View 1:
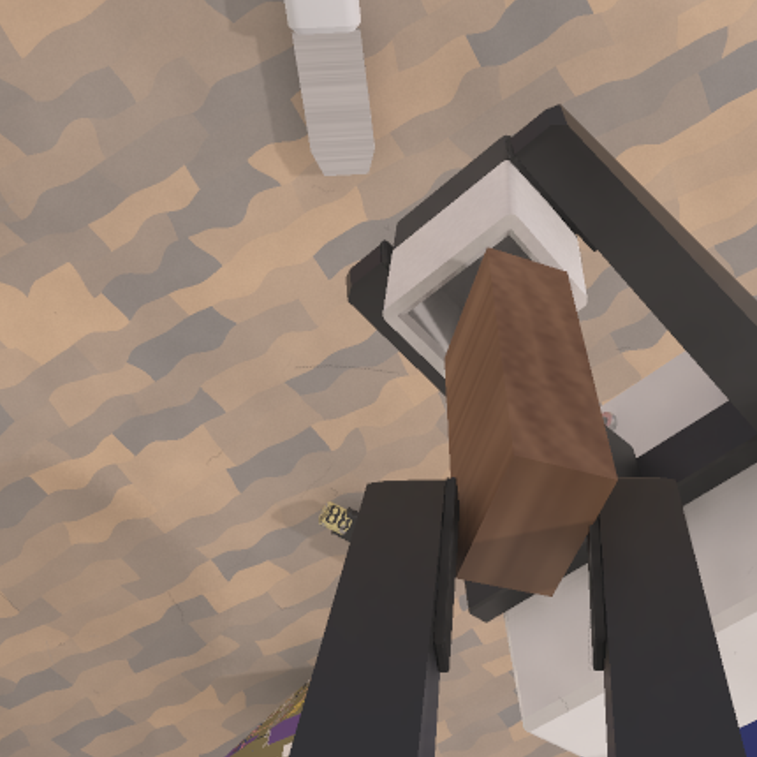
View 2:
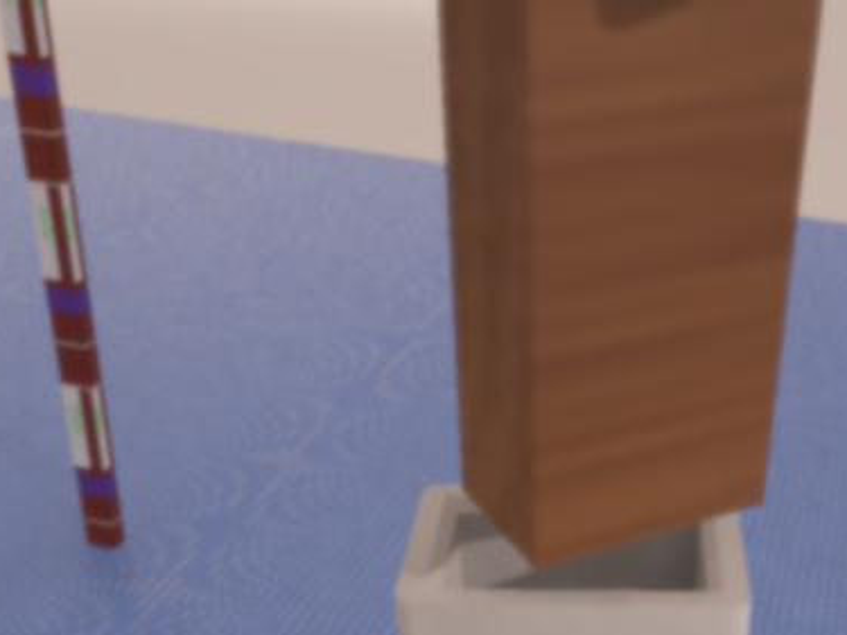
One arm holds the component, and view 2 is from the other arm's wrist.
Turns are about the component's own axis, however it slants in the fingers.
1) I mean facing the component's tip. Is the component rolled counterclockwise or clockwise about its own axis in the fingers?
Counterclockwise
